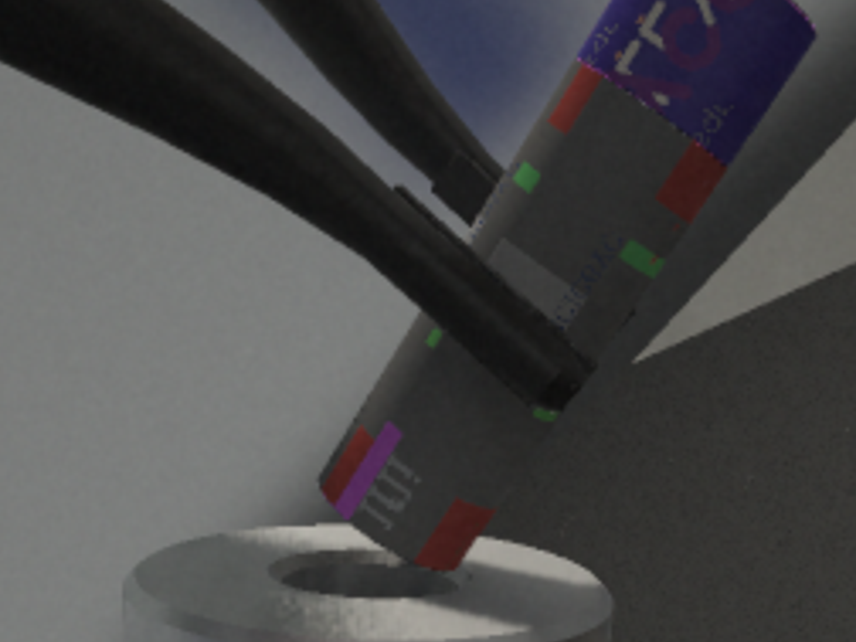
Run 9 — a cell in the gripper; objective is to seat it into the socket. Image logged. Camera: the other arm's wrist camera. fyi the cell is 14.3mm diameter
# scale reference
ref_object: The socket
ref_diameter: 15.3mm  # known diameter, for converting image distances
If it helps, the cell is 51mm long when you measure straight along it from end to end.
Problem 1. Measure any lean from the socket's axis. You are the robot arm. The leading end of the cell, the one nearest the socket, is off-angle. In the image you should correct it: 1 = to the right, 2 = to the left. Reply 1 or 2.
1
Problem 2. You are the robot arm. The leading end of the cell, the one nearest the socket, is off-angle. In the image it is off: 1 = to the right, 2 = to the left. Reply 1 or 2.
2
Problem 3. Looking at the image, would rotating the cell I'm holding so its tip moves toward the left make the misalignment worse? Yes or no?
Yes
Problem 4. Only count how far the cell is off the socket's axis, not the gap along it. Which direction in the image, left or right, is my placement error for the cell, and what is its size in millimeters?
Right, 1.3 mm
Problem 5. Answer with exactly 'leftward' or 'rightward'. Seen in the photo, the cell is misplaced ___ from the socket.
rightward
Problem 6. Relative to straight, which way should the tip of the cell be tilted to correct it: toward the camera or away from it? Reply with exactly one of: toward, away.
toward
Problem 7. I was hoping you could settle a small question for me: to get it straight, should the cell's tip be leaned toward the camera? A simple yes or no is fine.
Yes
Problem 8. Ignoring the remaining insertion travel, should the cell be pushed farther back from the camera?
No.
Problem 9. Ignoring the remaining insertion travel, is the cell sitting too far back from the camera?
Yes.
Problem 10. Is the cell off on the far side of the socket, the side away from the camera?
Yes
